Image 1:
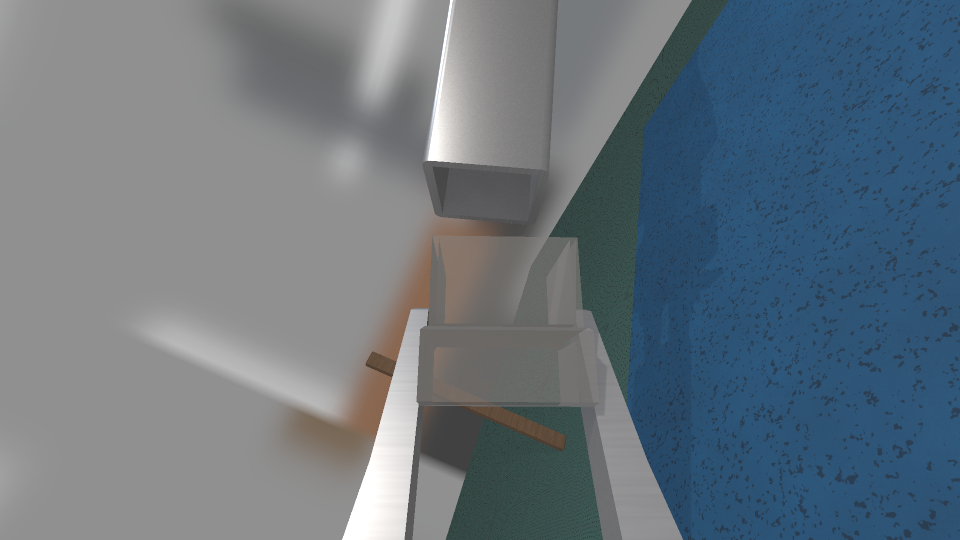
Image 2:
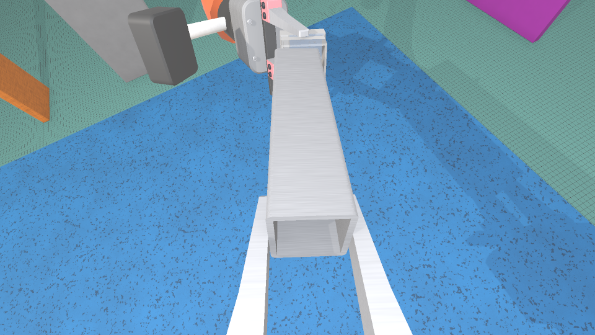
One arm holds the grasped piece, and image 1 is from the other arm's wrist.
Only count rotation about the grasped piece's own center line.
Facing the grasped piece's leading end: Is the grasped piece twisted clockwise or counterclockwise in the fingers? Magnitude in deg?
0.3° clockwise
